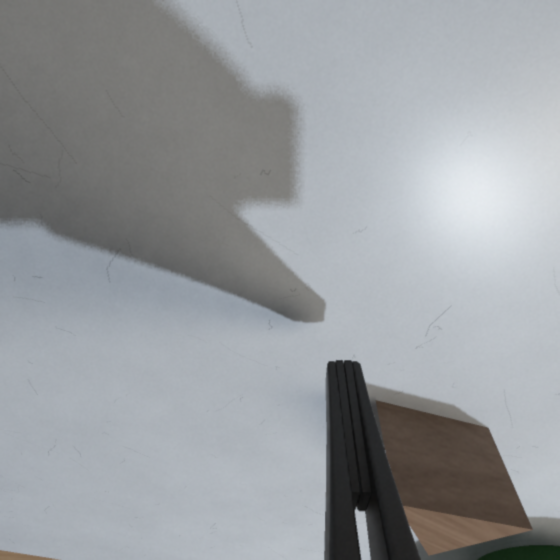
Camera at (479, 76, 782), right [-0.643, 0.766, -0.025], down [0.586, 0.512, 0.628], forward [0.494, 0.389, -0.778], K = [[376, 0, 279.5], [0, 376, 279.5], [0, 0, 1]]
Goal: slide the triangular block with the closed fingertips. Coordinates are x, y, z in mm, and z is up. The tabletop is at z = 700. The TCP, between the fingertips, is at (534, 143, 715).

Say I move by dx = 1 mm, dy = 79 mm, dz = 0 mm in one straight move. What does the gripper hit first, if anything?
The triangular block

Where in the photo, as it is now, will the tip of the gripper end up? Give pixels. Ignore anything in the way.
(492, 461)
